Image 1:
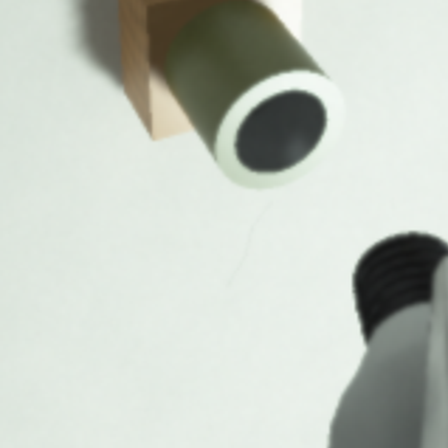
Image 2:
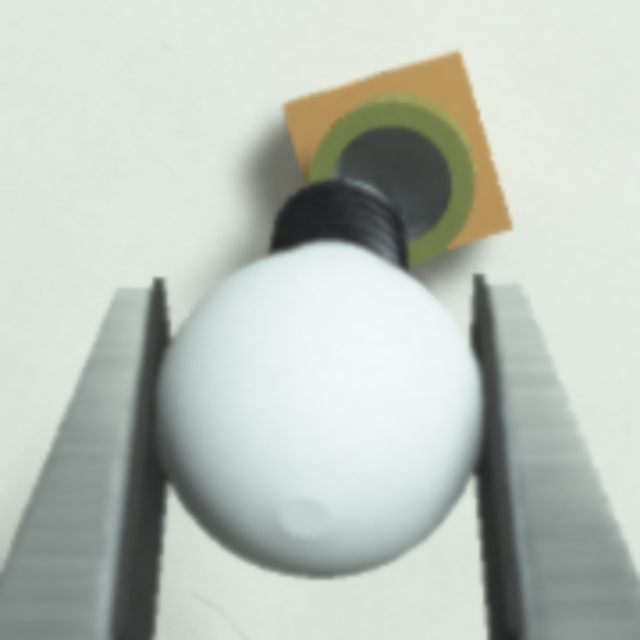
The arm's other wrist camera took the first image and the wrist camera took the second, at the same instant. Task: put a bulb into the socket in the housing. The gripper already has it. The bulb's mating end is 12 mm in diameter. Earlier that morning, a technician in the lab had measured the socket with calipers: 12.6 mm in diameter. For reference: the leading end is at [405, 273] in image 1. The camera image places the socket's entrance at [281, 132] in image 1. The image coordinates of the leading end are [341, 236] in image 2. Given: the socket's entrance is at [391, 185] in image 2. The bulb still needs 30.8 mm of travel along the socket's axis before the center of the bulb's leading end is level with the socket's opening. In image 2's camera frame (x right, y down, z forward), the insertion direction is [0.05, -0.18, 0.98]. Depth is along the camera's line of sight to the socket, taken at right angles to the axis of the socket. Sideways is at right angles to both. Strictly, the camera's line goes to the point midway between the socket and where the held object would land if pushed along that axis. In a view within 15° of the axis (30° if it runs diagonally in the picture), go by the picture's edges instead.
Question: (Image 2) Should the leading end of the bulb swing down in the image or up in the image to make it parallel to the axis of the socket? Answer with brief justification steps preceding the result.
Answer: Leading end at [341, 236]
30 mm back along its center line: [314, 446]
If it were straight, that would be at [308, 304]
The difference has a component of 149.0 px down in the image
At about 14.4 px/mm, that's 149.0 / 14.4 = 10.3 mm
Its back end leans asin(10.3 / 30) = 20° that way, so its leading end points up in the image
Answer: down
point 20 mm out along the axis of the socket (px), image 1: [355, 232]
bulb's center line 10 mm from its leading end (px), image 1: [423, 336]
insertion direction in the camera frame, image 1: [-0.52, -0.67, 0.53]
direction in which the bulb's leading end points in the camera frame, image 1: [-0.22, -0.67, 0.71]
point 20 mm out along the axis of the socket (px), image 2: [382, 211]
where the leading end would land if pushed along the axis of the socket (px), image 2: [362, 192]
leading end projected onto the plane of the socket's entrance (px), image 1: [283, 111]
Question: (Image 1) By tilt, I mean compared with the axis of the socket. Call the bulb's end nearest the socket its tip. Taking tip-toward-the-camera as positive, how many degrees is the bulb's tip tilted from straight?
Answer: -15 degrees
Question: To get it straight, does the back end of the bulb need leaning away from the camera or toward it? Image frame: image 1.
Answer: Away from the camera
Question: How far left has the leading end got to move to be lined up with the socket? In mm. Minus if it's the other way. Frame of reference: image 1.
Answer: 1.7
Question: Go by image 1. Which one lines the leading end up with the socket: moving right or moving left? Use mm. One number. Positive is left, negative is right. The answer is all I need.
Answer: 1.7
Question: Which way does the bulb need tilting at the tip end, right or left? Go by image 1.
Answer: Left
